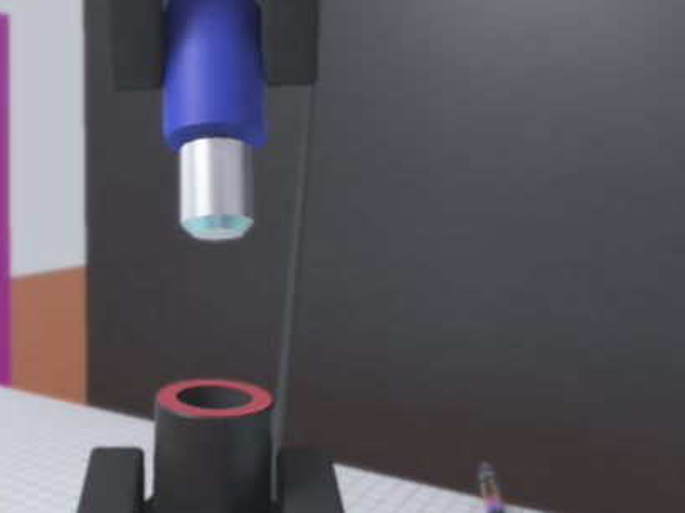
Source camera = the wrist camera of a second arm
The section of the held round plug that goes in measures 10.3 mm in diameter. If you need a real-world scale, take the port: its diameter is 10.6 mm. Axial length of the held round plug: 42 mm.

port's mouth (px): x=214, y=396
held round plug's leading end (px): x=217, y=234
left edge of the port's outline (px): x=175, y=395
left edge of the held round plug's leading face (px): x=192, y=234
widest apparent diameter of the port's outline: 77 px
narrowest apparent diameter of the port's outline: 24 px
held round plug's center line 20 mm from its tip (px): x=214, y=102
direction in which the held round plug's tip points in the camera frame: [0.02, 0.94, -0.35]
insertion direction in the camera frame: [-0.03, 1.00, -0.04]
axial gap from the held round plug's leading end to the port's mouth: 22.0 mm
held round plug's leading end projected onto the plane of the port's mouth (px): x=213, y=393
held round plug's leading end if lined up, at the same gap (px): x=218, y=235
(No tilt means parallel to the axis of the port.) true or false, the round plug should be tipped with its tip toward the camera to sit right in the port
false
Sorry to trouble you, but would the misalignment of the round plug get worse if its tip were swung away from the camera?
No
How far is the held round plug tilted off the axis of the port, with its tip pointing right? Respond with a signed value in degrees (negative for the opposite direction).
3.0
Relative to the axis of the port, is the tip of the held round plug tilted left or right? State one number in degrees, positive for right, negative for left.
3.0
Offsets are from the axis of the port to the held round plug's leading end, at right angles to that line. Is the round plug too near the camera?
No
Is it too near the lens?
No
